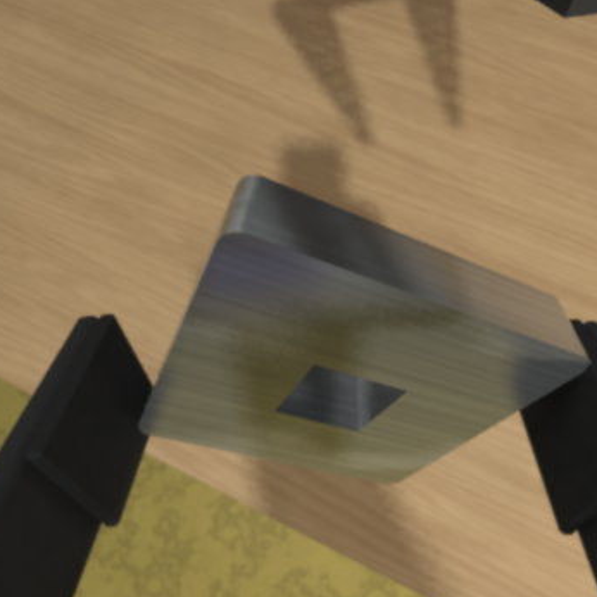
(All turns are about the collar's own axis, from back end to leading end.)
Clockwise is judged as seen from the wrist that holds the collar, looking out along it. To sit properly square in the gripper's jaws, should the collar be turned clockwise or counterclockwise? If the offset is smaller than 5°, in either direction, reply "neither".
Counterclockwise
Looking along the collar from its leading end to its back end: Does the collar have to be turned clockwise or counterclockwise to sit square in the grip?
Clockwise
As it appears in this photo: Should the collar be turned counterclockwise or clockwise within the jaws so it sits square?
Counterclockwise
